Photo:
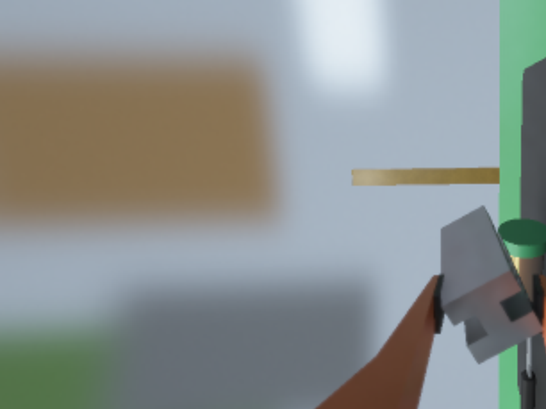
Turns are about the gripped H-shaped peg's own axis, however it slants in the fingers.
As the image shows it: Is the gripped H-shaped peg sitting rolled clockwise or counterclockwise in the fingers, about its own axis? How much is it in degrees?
counterclockwise, 28.0 degrees
